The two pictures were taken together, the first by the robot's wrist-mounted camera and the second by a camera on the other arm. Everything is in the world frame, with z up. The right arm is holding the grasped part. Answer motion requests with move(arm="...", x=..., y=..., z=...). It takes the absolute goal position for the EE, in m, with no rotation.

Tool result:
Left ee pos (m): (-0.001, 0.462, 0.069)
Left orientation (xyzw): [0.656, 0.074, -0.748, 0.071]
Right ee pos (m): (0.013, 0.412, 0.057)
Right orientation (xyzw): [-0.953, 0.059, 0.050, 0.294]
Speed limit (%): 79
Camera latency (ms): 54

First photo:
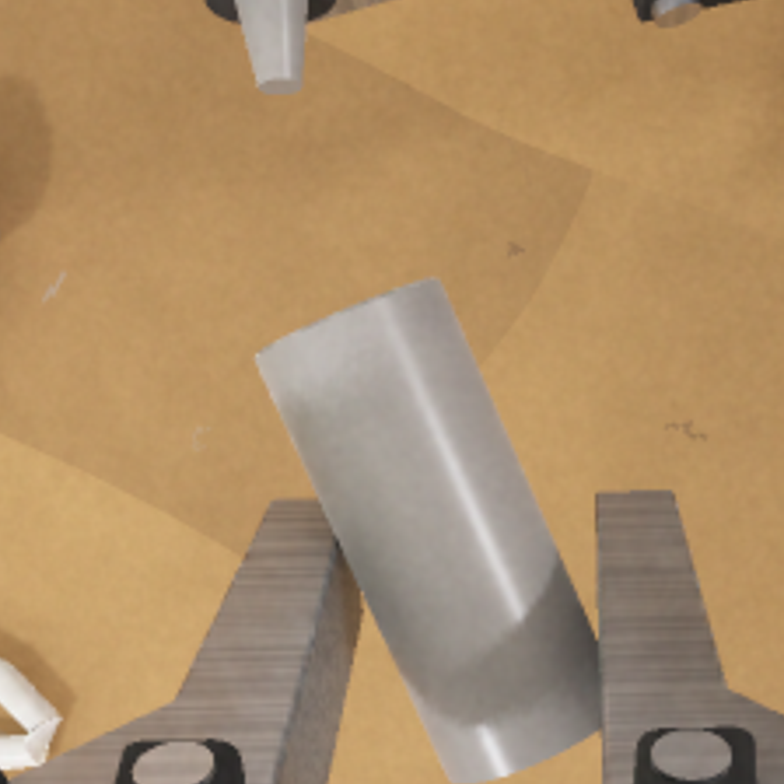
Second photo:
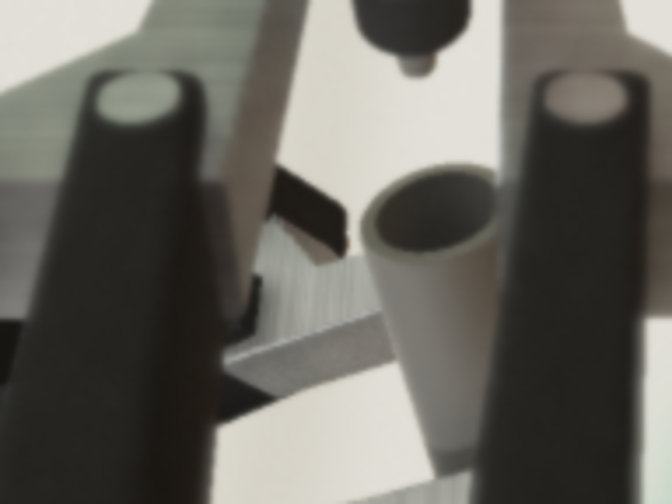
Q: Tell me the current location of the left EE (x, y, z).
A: (-0.001, 0.462, 0.069)

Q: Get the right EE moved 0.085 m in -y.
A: move(arm="right", x=0.013, y=0.327, z=0.057)

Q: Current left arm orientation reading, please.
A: [0.656, 0.074, -0.748, 0.071]
